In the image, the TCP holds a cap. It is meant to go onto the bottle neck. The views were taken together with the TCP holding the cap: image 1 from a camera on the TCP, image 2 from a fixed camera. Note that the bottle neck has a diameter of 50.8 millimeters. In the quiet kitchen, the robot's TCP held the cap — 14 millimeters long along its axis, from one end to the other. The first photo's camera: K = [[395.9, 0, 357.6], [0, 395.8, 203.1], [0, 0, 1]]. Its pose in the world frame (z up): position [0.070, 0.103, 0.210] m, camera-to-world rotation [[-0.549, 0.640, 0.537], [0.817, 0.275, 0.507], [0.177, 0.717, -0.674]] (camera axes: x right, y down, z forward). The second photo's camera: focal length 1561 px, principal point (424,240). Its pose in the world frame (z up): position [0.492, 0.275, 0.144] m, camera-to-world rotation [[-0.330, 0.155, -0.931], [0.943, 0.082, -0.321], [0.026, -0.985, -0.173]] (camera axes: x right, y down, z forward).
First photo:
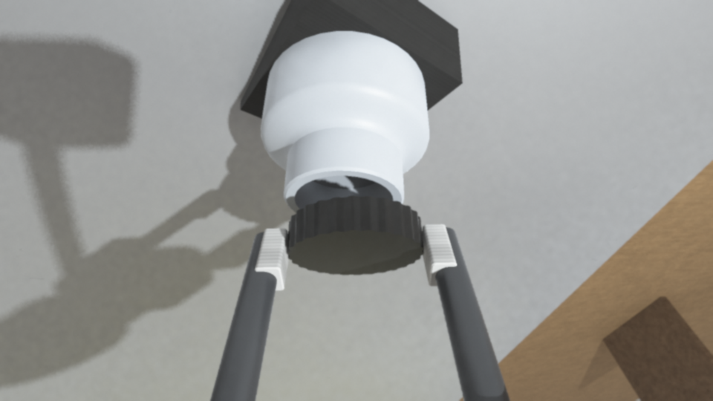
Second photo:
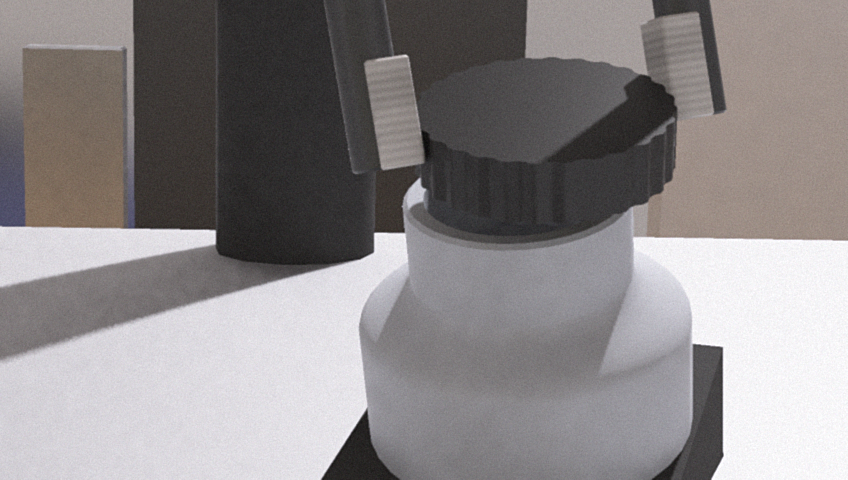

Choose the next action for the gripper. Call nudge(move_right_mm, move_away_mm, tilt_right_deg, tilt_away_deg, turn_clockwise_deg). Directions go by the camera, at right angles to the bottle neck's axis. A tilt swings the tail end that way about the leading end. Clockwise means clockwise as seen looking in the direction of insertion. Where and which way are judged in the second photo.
nudge(-6.3, 4.1, -2, 1, 0)
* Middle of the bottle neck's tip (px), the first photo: (344,201)
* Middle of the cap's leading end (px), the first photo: (355,225)
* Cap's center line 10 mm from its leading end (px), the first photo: (355,248)
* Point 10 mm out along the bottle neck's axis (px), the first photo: (343,223)
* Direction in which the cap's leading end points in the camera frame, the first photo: [-0.03, -0.90, 0.44]
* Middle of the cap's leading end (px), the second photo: (544,164)
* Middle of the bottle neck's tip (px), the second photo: (516,192)
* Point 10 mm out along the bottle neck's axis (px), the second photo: (514,151)
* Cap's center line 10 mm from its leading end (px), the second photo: (544,121)
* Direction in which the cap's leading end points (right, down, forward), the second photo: [0.04, 0.88, 0.48]
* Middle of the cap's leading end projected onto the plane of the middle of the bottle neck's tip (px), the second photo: (546,199)
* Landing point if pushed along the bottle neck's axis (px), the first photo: (355,208)
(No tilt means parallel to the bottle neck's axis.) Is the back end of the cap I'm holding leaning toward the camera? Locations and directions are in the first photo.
No.
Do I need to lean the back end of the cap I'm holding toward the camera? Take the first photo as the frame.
Yes.
